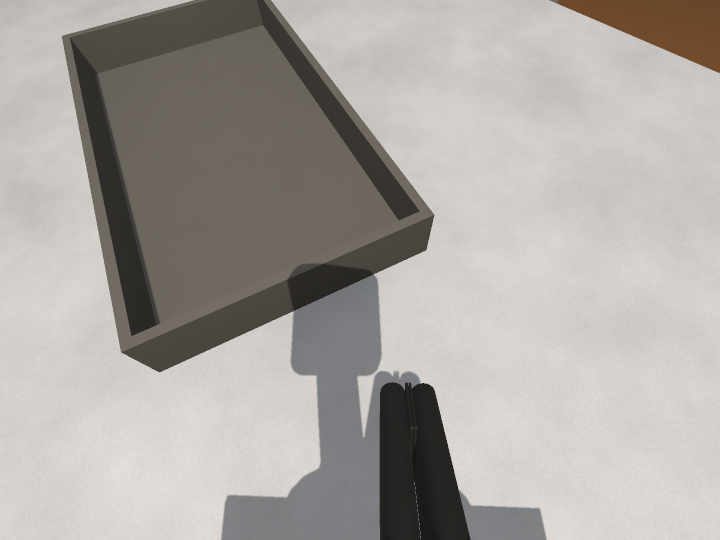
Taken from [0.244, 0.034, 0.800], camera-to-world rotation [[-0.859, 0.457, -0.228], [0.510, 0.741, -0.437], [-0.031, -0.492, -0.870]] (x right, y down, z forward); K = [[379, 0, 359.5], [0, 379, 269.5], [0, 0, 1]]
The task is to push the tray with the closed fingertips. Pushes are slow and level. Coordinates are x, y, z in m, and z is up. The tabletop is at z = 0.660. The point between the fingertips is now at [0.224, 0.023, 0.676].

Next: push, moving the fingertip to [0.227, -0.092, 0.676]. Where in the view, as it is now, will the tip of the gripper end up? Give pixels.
[254, 178]

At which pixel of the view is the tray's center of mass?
[224, 138]

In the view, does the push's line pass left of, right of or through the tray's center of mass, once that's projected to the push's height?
Through it

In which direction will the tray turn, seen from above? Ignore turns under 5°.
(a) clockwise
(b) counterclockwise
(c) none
c
